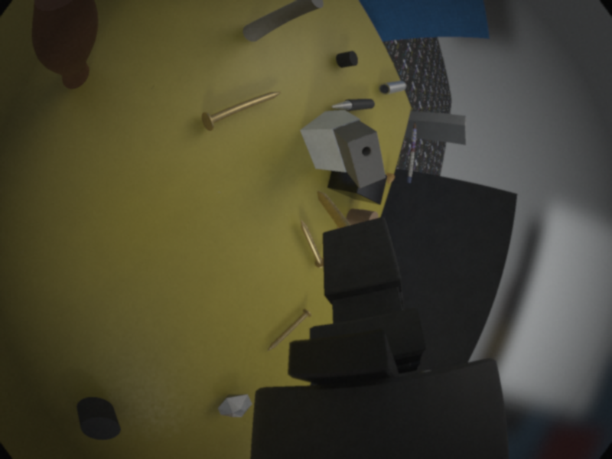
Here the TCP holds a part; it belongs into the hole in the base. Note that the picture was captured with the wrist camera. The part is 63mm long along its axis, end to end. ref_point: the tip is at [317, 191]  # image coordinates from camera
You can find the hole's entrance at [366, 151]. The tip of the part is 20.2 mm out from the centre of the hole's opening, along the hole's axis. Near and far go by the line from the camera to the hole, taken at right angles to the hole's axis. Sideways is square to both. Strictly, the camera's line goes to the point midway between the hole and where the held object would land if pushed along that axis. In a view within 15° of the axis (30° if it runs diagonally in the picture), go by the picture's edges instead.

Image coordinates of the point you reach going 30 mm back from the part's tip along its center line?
[338, 218]

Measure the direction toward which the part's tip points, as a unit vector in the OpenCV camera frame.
[-0.31, -0.58, 0.75]

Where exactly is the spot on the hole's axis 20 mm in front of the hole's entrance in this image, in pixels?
[380, 163]

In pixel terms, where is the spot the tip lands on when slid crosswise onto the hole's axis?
[380, 163]

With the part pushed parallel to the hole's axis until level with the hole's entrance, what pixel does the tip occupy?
[310, 175]

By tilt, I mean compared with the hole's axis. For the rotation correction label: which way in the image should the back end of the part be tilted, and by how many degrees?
Left, 7°

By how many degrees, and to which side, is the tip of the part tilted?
7° to the left
